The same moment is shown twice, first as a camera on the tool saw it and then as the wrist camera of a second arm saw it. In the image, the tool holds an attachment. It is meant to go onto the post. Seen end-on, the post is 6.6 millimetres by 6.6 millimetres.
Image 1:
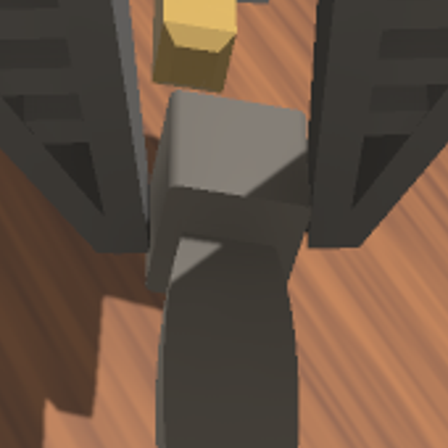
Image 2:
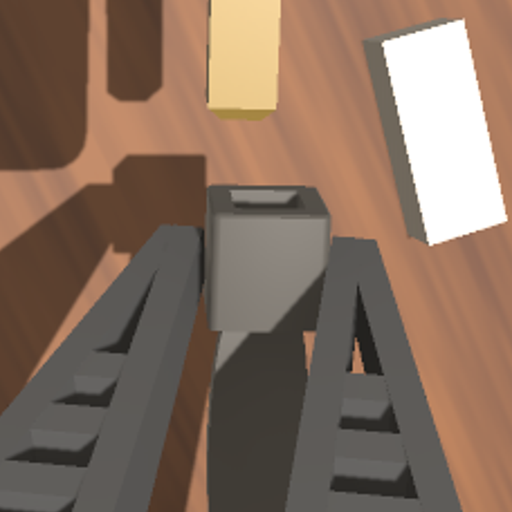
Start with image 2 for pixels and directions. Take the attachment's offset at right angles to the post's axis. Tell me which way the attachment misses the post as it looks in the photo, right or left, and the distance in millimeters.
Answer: Right, 3.0 millimeters
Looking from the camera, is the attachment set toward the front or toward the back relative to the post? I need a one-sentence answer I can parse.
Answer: It is set toward the back.
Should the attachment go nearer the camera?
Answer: Yes
